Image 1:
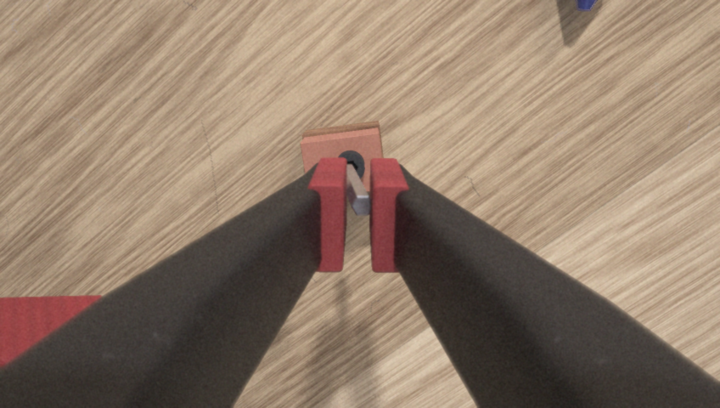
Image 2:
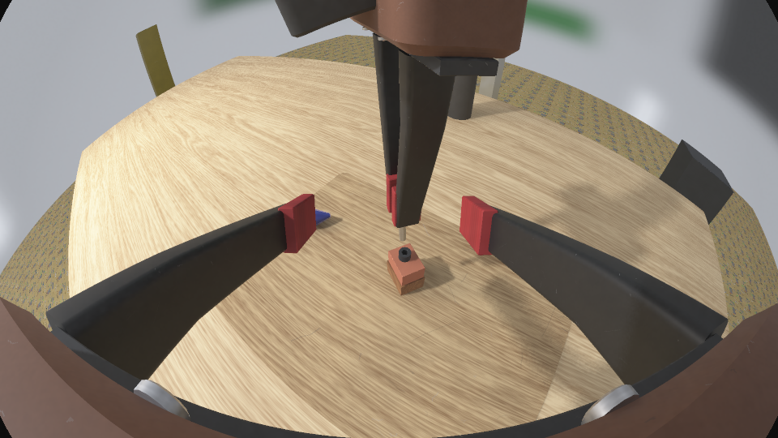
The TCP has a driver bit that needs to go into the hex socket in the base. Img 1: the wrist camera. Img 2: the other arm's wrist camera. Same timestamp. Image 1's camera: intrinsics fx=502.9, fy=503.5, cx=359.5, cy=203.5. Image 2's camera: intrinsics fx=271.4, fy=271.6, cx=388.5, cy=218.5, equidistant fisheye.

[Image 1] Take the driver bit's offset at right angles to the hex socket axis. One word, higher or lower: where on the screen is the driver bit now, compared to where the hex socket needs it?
higher
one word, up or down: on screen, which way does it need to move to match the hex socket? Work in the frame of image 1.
down
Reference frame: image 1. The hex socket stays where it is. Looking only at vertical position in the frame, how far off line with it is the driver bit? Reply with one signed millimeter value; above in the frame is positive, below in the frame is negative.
+2.9 mm
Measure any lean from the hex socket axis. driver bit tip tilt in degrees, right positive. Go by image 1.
-6
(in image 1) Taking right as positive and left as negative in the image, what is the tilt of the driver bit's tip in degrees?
-6°
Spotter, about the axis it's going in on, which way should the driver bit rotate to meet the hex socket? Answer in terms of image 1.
Counterclockwise
